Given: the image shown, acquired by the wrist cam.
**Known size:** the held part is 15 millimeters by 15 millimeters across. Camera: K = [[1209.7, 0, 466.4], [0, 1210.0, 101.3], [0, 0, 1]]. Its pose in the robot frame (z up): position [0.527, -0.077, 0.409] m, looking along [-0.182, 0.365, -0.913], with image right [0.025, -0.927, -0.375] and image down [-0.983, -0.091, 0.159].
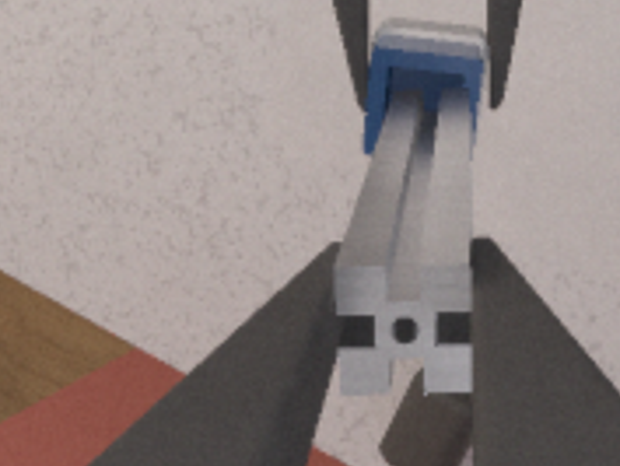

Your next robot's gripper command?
Turn the held part 9° clockwise, as seen from its rear end. Move the held part 2.4 mm to the left and 3.3 mm toward the top of the picture. Then guide it straight in.
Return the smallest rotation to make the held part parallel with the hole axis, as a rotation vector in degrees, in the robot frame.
[0, 0, 0]
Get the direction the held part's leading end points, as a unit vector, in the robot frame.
[0.00, 0.37, -0.93]
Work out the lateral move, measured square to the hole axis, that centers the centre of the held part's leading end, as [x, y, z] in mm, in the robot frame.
[3.3, 2.3, 0.9]
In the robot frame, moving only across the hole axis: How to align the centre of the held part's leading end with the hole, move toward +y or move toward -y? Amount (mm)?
+y, 2.3 mm
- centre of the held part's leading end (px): (433, 125)
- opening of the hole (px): (422, 107)
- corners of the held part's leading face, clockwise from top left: (394, 90), (469, 88), (471, 160), (398, 163)
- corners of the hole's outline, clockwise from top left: (388, 66), (464, 74), (455, 148), (380, 140)
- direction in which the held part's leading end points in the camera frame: [0.00, -0.18, 0.98]
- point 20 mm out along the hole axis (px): (418, 127)
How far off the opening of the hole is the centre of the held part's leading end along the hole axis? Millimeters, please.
Can't tell exactly from nearly end-on: roughly 0 to 11 mm. A side view would help.
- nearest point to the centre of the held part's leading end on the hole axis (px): (421, 109)
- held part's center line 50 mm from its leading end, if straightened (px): (424, 188)
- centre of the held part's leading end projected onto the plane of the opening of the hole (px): (433, 123)
